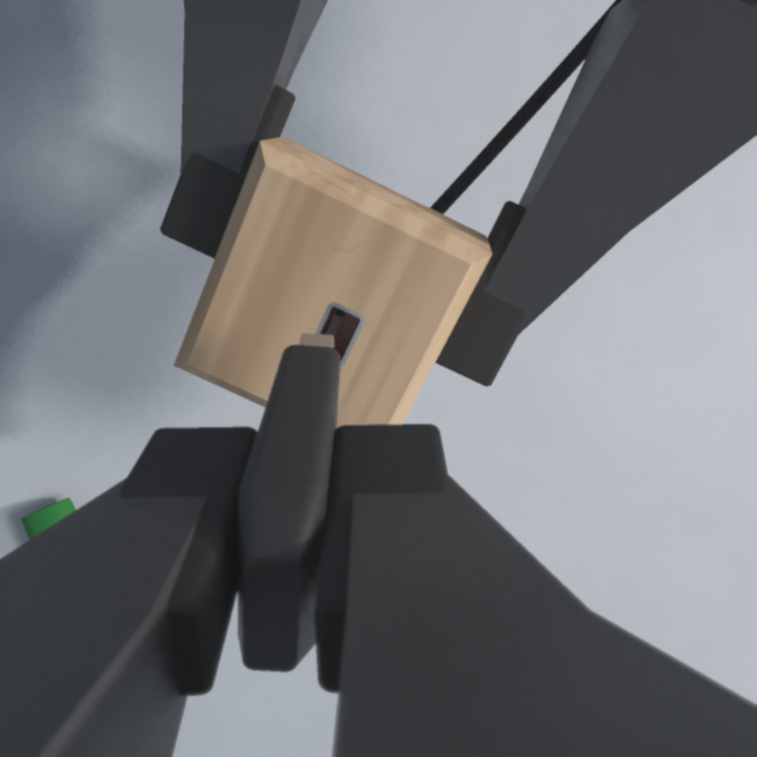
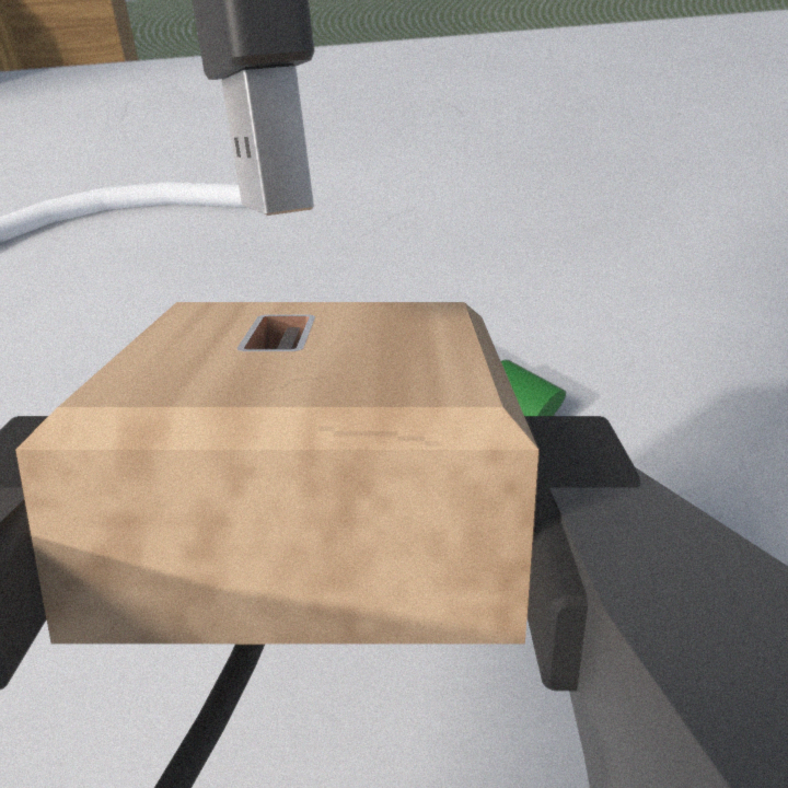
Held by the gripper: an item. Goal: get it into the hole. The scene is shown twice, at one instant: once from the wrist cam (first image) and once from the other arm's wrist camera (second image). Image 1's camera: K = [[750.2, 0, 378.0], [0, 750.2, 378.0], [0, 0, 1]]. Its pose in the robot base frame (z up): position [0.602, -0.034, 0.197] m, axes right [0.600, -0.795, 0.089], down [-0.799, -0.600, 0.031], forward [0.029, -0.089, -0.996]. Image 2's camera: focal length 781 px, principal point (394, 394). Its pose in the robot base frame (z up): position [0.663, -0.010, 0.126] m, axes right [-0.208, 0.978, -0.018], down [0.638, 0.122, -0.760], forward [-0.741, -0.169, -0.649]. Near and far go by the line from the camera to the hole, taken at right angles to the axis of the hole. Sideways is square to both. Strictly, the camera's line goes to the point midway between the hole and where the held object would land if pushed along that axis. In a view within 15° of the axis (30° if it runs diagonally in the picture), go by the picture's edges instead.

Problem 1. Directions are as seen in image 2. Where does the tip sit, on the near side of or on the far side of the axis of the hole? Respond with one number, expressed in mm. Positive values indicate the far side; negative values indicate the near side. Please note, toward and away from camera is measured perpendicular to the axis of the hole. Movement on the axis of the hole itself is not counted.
0.4
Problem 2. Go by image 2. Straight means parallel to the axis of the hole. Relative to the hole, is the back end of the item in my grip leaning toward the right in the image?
No
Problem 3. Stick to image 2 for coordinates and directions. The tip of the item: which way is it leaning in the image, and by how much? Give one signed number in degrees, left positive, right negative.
-6°
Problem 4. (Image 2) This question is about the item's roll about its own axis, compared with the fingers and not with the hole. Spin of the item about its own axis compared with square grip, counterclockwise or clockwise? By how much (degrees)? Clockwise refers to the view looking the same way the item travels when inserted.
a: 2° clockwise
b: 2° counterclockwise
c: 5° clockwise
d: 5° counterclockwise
c
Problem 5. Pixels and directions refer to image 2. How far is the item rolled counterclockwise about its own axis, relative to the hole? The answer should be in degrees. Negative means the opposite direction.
20
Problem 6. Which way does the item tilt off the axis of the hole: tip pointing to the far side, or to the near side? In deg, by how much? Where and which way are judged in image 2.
1° to the near side
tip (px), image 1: (315, 374)
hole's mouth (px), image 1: (330, 346)
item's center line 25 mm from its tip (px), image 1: (299, 460)
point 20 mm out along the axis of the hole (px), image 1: (309, 393)
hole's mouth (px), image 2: (278, 331)
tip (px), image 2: (276, 207)
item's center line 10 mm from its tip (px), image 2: (259, 94)
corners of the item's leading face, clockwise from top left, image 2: (241, 206), (285, 200), (315, 209), (265, 216)
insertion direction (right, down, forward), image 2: [0.00, 0.94, 0.34]
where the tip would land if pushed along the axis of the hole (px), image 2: (282, 330)
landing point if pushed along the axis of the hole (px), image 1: (328, 348)
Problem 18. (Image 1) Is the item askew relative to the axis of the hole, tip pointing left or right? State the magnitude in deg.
6° left
